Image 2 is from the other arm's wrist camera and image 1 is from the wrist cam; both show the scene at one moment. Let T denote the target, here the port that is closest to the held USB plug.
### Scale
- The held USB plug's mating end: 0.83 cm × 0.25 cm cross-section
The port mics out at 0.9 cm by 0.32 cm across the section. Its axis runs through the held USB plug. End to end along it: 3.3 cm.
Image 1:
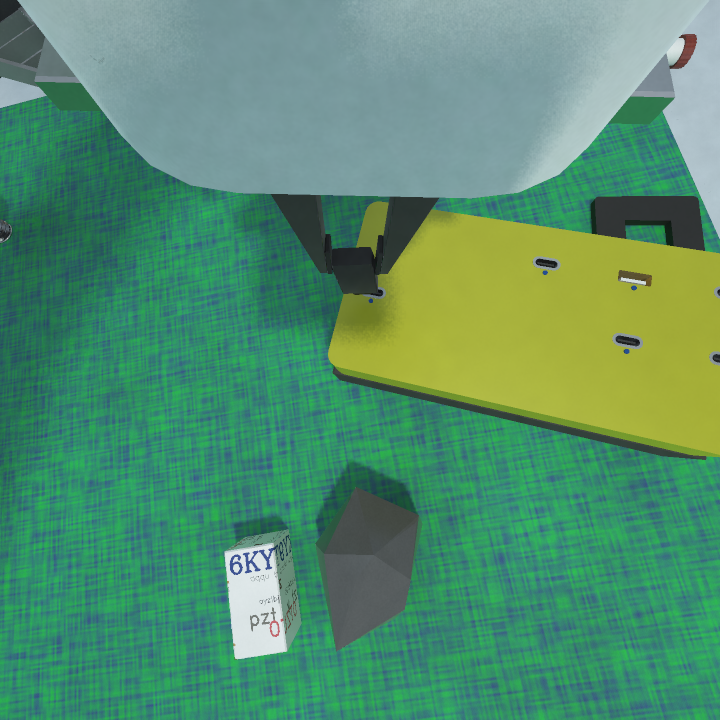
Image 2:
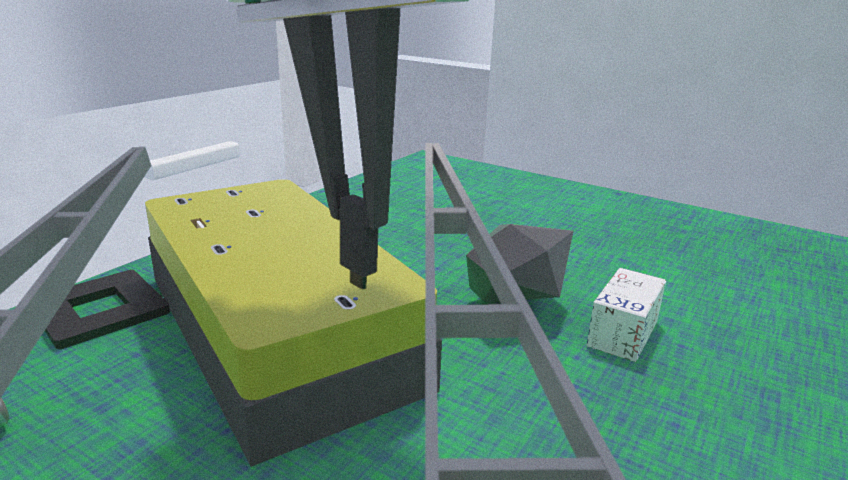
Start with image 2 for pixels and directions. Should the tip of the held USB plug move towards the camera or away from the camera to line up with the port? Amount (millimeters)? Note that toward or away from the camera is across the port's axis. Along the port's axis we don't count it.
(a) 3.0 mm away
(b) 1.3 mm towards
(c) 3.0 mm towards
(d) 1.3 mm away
d

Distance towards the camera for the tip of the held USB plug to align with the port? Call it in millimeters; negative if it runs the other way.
-1.3

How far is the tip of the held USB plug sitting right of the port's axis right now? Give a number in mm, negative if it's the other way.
5.0

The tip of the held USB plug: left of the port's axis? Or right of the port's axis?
Right

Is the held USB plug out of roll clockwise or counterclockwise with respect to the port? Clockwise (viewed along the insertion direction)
Counterclockwise

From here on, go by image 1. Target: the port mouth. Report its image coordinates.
(373, 291)

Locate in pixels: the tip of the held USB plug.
(362, 292)

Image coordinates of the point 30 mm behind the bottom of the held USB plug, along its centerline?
(352, 260)

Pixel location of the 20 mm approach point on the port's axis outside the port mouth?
(369, 272)

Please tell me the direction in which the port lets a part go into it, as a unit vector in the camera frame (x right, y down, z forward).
[0.11, 0.21, 0.97]

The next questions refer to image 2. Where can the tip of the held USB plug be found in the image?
(358, 285)

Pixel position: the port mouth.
(344, 302)

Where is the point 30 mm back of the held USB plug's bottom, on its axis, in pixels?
(358, 210)

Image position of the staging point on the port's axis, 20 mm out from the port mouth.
(343, 254)

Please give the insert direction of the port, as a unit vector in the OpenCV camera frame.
[-0.03, 0.91, 0.41]

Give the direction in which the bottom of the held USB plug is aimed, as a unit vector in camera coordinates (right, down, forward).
[-0.05, 0.91, 0.40]

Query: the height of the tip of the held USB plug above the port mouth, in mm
7.7 mm

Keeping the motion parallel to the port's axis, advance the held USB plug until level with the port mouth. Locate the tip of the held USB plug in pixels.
(358, 303)

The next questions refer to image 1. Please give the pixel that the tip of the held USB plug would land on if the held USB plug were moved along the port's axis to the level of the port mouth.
(363, 298)

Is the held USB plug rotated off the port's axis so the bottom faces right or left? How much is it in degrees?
Right, 1°
